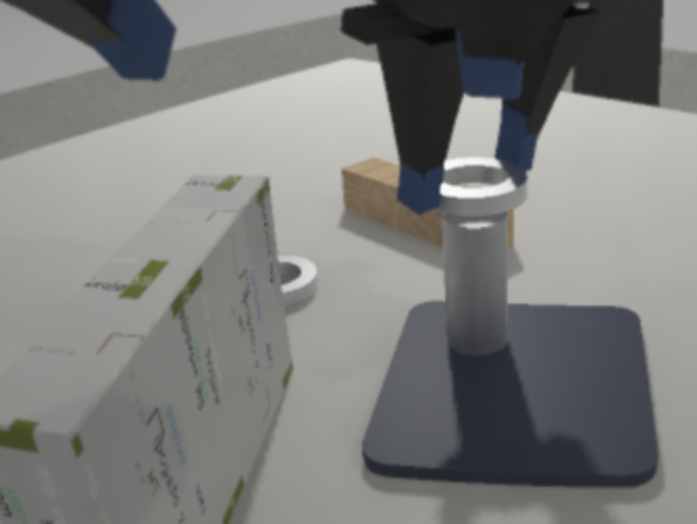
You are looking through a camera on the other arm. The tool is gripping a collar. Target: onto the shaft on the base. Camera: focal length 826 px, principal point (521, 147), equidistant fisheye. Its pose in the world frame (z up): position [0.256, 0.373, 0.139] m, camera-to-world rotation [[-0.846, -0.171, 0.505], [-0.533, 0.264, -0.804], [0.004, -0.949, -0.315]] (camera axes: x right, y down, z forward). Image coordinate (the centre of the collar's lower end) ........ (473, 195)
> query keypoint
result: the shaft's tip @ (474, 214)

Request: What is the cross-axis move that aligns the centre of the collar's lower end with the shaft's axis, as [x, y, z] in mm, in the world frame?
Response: [0.1, -0.4, 0.0]
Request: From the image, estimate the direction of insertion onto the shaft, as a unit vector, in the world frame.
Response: [0.00, 0.00, -1.00]
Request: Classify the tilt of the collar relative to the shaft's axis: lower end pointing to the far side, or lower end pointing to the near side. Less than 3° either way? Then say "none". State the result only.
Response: none
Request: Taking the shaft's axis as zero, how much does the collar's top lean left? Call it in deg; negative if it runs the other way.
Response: 0
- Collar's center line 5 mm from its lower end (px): (473, 179)
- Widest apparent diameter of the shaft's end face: 65 px
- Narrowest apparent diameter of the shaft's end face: 25 px
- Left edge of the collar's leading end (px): (420, 196)
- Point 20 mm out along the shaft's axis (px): (473, 148)
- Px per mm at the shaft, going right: 3.5
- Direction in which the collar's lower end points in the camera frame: [0.00, 0.95, 0.32]
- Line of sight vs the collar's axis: 68°
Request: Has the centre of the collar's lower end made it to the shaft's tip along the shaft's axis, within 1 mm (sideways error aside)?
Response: No
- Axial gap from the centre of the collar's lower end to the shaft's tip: 5.8 mm
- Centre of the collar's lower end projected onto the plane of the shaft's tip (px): (474, 214)
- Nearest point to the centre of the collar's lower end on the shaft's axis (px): (474, 195)
